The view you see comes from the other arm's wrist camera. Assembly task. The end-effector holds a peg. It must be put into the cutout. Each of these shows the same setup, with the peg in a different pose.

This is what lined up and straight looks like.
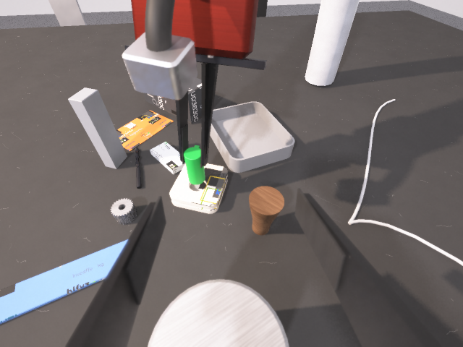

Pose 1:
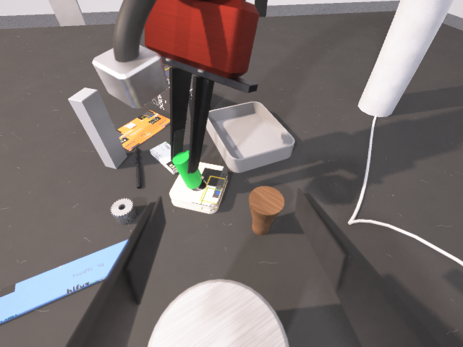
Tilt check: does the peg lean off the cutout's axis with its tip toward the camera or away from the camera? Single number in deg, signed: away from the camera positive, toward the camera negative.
-6

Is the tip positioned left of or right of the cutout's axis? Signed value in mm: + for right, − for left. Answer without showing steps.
-3.9

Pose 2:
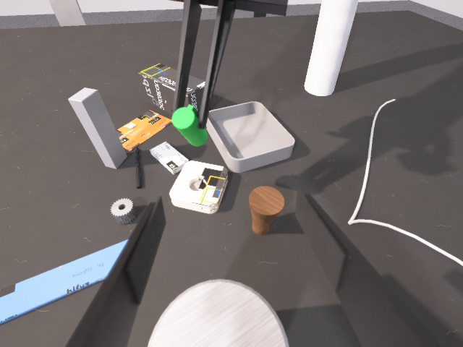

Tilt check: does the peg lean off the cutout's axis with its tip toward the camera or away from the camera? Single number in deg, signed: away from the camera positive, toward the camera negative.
26

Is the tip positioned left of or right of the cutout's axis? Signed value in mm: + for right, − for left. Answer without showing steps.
6.6

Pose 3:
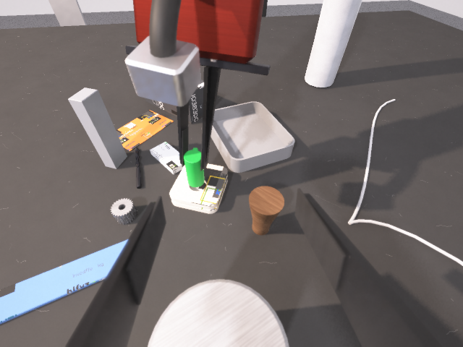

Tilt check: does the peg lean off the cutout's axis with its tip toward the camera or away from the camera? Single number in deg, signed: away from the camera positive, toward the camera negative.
1

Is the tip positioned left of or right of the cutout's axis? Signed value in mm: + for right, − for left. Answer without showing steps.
-1.2

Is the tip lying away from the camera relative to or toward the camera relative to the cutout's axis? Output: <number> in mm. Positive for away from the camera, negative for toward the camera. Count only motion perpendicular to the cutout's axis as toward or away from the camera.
-2.8

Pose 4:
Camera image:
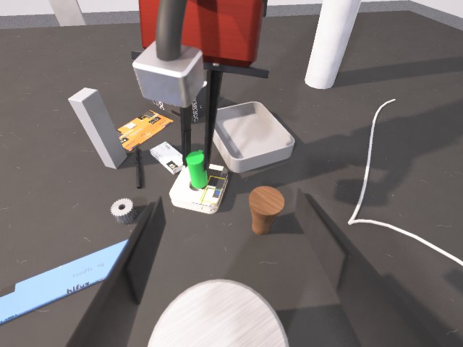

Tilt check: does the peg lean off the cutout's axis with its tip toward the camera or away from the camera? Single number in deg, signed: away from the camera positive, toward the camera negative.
0

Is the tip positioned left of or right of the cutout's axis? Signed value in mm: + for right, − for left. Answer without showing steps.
2.4

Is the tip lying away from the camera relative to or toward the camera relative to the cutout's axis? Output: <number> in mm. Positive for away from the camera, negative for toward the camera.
-1.1

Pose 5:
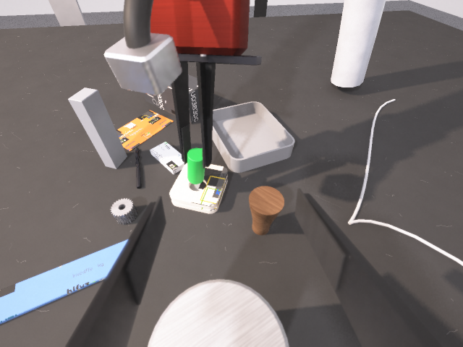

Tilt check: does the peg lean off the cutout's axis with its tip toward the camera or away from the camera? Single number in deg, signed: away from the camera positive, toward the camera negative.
5

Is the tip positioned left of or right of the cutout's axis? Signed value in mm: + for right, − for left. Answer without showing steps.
-1.1

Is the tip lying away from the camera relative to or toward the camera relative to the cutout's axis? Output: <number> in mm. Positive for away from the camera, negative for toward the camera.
2.5

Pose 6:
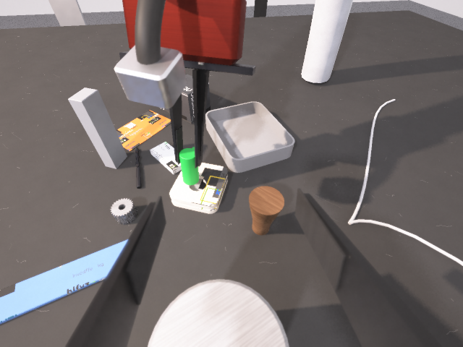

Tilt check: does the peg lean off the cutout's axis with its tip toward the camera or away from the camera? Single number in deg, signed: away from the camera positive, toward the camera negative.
-3

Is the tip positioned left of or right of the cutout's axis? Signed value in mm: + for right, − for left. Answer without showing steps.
-6.6

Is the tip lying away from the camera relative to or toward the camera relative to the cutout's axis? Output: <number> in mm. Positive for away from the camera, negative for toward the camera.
6.4

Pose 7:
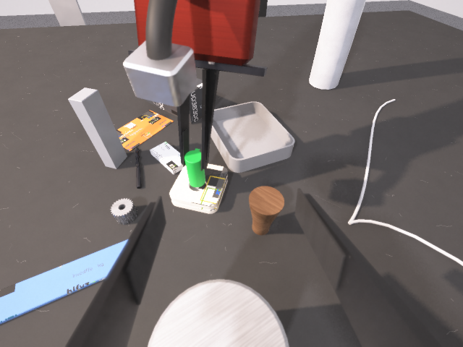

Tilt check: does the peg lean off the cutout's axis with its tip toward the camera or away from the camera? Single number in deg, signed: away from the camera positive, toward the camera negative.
0

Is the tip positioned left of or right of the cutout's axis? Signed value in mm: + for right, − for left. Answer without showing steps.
0.0

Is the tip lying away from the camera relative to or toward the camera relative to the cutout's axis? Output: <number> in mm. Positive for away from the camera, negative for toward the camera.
0.0
